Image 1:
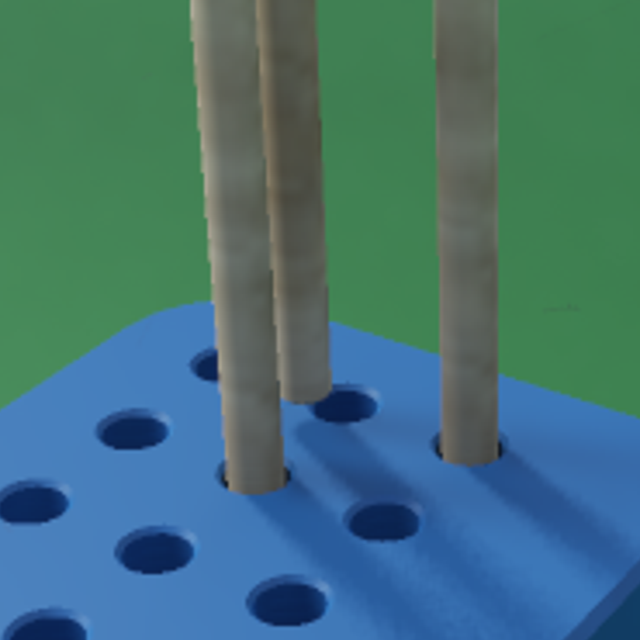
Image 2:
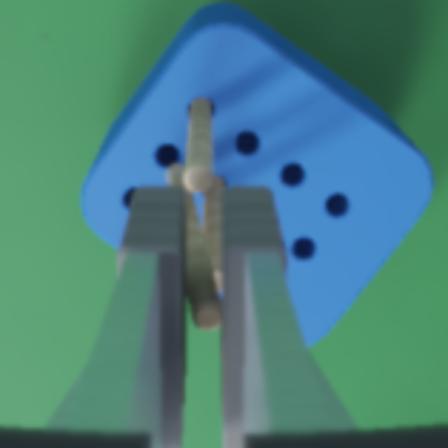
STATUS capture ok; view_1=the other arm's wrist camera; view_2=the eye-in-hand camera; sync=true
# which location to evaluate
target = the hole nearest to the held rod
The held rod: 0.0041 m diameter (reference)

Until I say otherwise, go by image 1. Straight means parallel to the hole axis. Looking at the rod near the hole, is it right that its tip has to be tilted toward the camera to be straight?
Yes

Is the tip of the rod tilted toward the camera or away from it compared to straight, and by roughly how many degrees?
Away from the camera, 5°

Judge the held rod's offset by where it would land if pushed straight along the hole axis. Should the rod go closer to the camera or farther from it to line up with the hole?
Farther

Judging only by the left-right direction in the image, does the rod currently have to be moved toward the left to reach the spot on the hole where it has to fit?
No
